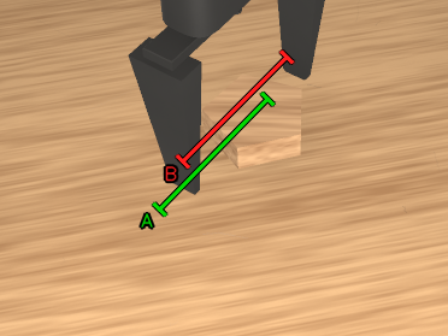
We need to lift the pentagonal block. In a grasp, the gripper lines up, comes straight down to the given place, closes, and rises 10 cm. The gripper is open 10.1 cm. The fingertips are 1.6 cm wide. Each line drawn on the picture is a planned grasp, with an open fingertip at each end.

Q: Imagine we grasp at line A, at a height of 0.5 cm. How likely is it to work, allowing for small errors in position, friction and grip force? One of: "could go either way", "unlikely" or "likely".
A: unlikely
